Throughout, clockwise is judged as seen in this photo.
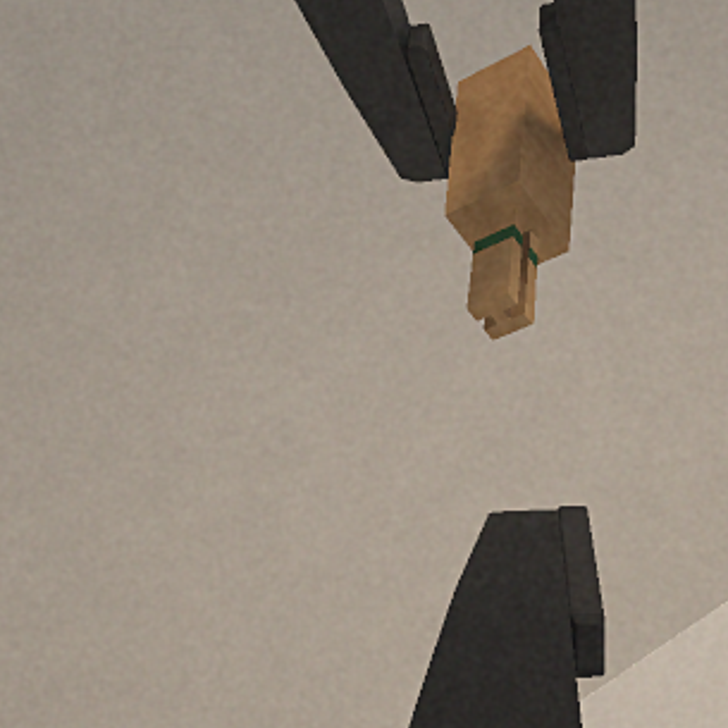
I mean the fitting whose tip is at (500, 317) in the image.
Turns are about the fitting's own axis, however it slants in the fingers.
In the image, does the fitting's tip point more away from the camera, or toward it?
Toward

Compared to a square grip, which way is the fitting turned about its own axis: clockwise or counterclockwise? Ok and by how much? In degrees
Counterclockwise, 19.1 degrees
